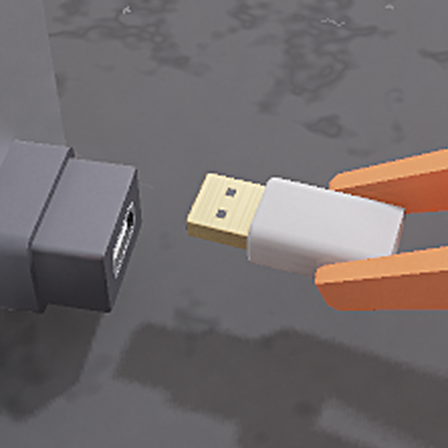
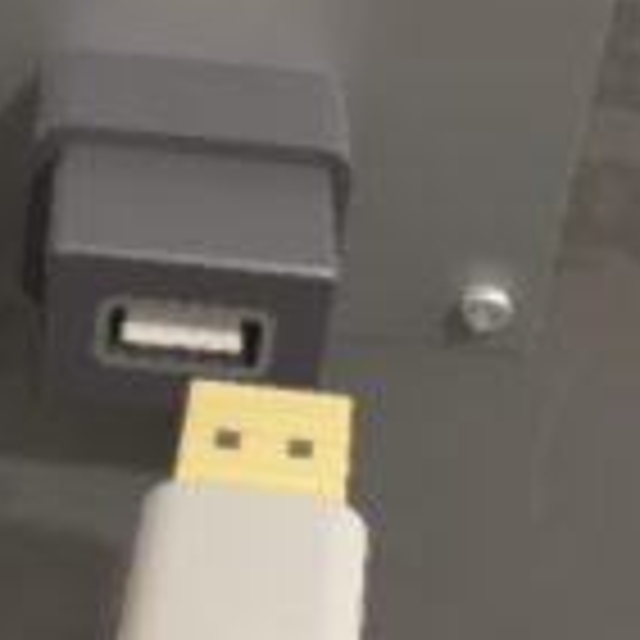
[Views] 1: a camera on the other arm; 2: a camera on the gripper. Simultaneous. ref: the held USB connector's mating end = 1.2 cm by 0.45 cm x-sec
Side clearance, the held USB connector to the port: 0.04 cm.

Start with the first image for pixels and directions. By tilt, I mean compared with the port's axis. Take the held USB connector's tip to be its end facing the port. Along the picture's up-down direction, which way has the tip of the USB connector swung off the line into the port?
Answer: Upward
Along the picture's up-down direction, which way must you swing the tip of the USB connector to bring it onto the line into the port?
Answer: Downward
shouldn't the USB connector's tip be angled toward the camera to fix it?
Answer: yes
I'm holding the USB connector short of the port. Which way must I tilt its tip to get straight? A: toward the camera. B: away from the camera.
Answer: A
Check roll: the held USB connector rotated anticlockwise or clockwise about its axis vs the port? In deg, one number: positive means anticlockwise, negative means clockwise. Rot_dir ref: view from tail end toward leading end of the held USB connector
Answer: 6
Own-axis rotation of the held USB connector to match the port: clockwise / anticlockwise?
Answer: Clockwise
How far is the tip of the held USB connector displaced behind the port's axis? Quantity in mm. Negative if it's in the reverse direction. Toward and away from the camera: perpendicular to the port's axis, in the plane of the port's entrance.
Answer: -0.4
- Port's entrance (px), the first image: [124, 239]
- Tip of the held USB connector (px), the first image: [197, 203]
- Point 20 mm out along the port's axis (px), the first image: [229, 253]
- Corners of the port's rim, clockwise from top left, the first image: [131, 205], [133, 224], [116, 274], [113, 255]
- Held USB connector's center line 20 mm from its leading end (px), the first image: [301, 228]
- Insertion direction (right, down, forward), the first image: [-0.98, -0.13, 0.13]
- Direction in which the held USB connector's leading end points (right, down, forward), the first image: [-0.95, -0.23, 0.22]
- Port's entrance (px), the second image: [183, 338]
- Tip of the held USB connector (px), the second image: [270, 409]
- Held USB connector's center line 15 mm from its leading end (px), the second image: [249, 572]
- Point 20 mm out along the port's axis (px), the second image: [183, 537]
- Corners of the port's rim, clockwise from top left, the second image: [109, 305], [265, 320], [256, 370], [103, 355]
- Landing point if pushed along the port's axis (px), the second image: [264, 288]
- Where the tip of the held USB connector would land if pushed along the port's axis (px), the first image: [129, 194]
